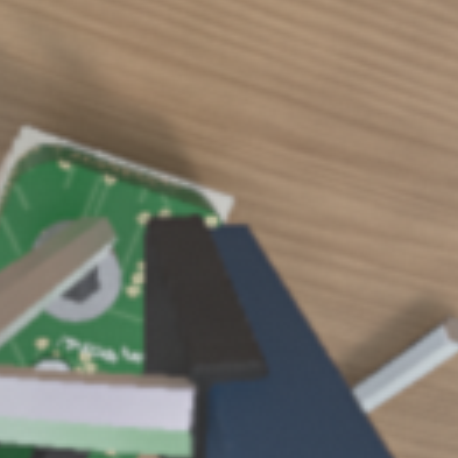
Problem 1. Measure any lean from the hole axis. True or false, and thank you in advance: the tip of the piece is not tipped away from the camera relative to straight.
False
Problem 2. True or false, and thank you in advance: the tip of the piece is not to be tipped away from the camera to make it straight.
True
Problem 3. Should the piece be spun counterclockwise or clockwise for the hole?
Clockwise
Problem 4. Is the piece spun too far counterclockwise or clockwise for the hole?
Counterclockwise
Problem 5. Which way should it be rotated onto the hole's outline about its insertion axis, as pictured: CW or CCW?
CW
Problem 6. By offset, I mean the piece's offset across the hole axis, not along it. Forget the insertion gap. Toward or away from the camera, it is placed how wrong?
Too much toward the camera
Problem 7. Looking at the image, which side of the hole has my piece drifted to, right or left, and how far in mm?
Right, 4 mm
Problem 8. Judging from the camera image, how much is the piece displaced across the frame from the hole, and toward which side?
4 mm toward the right
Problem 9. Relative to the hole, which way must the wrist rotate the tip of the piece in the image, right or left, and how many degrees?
Left, 16 degrees
